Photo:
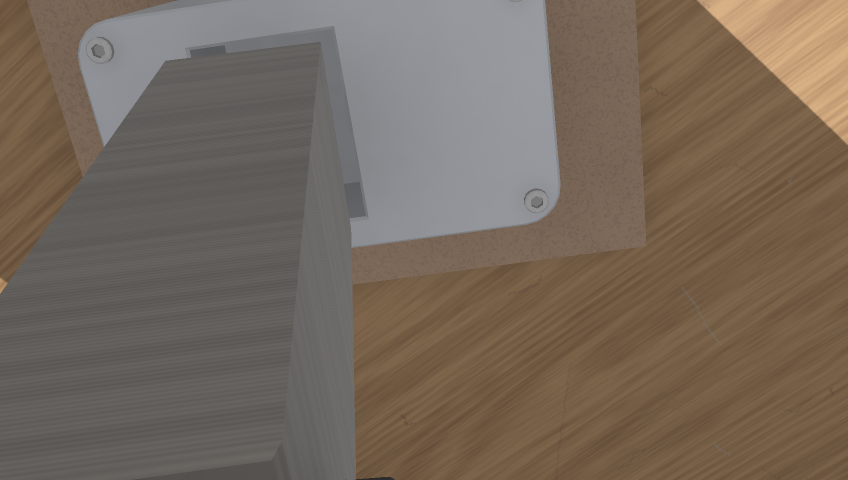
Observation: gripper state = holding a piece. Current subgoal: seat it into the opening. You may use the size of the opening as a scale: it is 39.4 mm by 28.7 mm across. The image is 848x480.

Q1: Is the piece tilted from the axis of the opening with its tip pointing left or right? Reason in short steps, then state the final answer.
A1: Tip at (264, 148)
50 mm back along its center line: (233, 285)
If it were straight, that would be at (193, 244)
The difference has a component of 34.1 px right
At about 7.34 px/mm, that's 34.1 / 7.34 = 4.6 mm
Its back end leans asin(4.6 / 50) = 5° that way, so its tip points left
=> left
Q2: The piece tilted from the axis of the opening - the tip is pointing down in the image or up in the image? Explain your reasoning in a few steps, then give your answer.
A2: Tip at (264, 148)
50 mm back along its center line: (233, 285)
If it were straight, that would be at (193, 244)
The difference has a component of 42.9 px down in the image
At about 6.79 px/mm, that's 42.9 / 6.79 = 6.3 mm
Its back end leans asin(6.3 / 50) = 7° that way, so its tip points up in the image
=> up
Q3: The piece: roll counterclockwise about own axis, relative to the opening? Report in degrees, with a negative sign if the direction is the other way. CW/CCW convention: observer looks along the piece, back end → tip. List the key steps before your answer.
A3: Across its tip, its midline runs from (196, 157) to (332, 140)
Matched to the opening, that would run from (196, 159) to (332, 137)
So it's rolled about 2° clockwise
=> -2
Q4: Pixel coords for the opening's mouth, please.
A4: (280, 137)
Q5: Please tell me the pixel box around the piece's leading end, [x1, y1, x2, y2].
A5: [171, 45, 346, 241]
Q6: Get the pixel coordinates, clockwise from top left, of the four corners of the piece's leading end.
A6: (171, 63), (317, 45), (346, 224), (217, 241)
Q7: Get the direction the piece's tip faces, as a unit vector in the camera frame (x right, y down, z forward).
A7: [-0.09, -0.48, 0.87]
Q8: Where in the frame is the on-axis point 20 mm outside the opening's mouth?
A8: (261, 163)
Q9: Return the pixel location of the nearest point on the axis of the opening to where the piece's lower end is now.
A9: (271, 150)
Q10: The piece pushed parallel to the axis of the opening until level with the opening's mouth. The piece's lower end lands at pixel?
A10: (274, 136)
